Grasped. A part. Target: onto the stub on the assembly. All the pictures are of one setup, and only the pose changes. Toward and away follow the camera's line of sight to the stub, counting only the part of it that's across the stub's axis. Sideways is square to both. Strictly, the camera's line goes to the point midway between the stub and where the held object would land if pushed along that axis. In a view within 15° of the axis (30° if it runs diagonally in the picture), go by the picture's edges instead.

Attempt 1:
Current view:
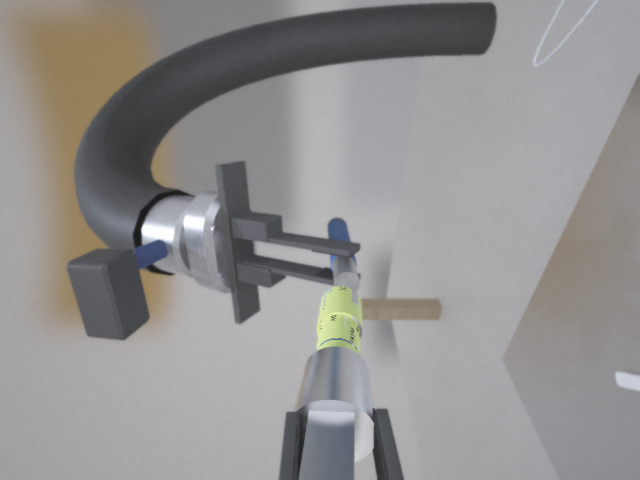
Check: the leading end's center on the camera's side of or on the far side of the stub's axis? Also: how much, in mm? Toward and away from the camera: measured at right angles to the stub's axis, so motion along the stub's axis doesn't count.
1.2 mm to the camera's side
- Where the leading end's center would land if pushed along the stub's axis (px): (338, 282)

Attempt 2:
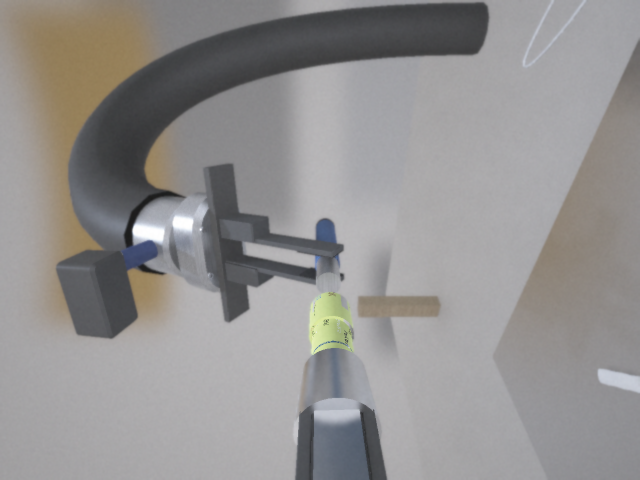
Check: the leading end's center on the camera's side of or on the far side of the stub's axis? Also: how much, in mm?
0.0 mm
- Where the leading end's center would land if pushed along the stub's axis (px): (328, 283)

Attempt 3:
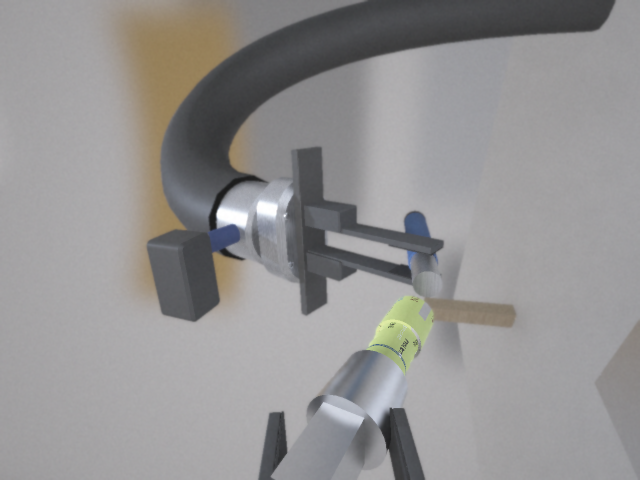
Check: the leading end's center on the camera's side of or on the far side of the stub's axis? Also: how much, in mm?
6.8 mm to the far side
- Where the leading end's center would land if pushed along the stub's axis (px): (411, 299)

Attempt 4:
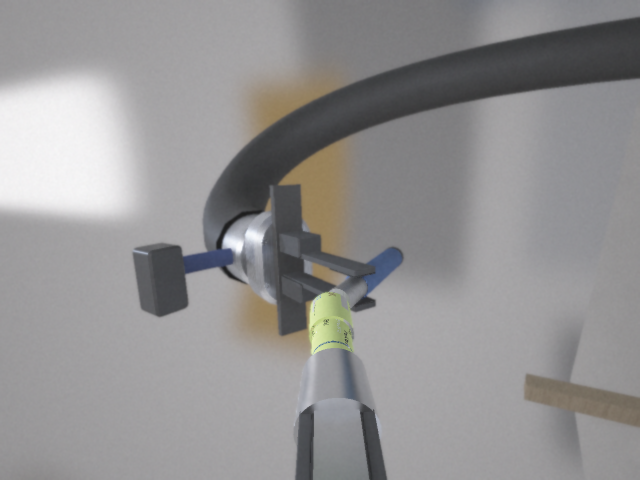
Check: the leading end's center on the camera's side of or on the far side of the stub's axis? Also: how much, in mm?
2.4 mm to the camera's side
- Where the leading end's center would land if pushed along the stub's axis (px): (341, 300)

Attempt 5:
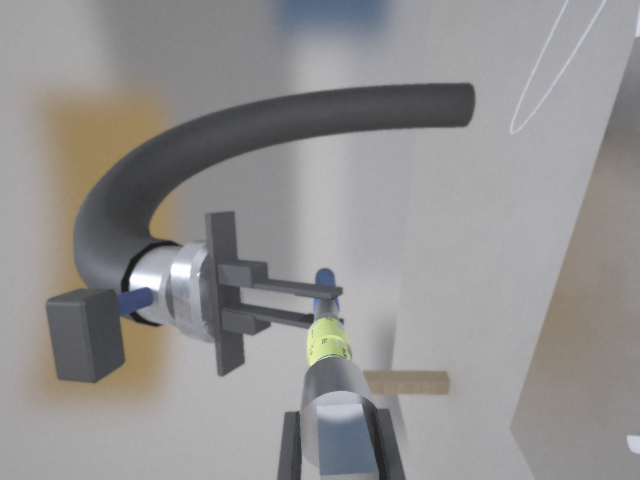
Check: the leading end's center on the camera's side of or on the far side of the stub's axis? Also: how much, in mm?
0.1 mm to the camera's side
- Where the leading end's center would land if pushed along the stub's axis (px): (326, 324)

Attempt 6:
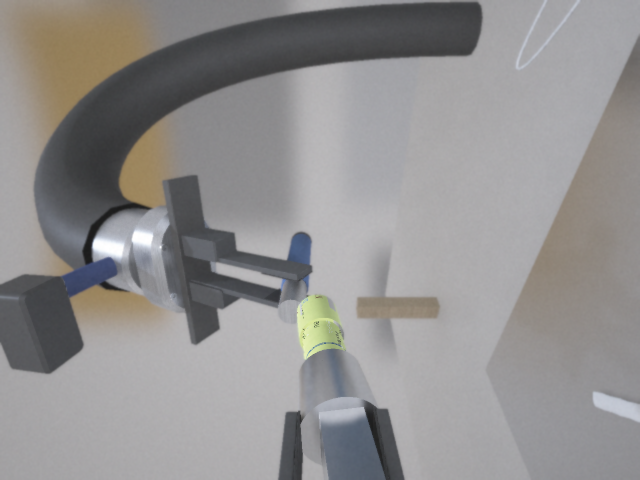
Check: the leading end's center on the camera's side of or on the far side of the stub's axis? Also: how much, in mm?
5.0 mm to the camera's side
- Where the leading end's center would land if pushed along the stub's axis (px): (316, 305)

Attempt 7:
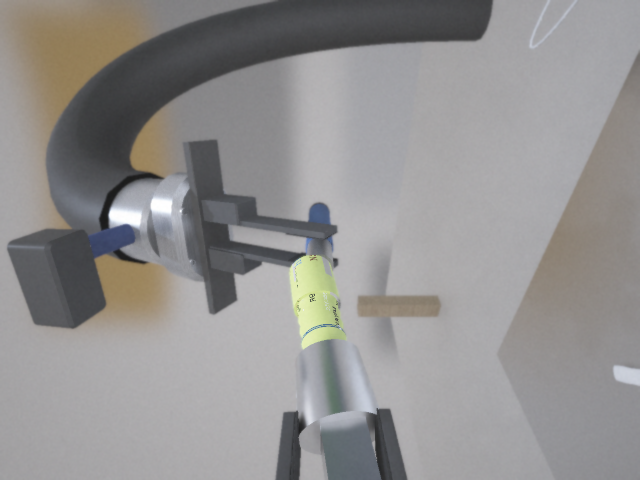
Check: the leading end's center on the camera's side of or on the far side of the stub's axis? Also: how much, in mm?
4.4 mm to the camera's side
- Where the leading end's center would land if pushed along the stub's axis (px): (311, 258)

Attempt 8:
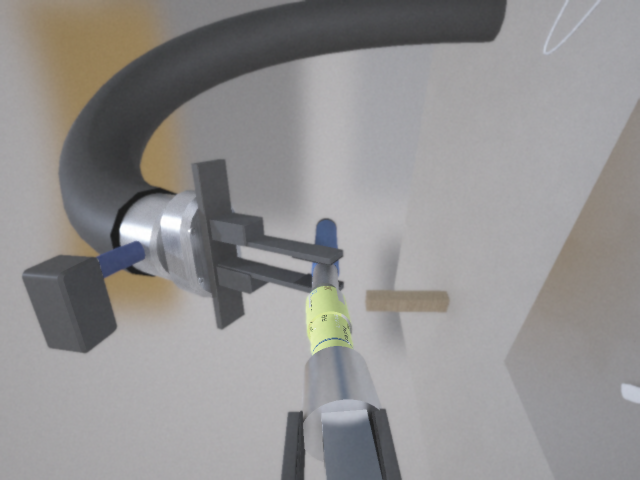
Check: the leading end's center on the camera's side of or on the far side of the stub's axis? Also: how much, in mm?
0.1 mm to the camera's side
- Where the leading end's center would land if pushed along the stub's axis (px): (325, 295)
